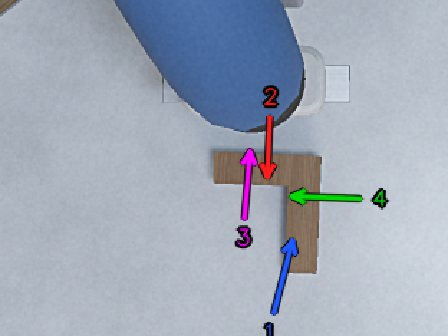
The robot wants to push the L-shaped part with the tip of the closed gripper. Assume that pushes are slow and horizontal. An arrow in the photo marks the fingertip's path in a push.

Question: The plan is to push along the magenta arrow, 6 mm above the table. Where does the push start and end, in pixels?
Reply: From (244, 218) to (249, 151)

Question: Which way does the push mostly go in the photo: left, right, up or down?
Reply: up

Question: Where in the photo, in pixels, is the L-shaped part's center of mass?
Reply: (283, 196)

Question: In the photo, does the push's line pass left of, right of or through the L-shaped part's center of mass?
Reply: Left of it

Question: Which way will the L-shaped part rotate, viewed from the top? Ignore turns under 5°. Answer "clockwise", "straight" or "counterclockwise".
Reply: clockwise
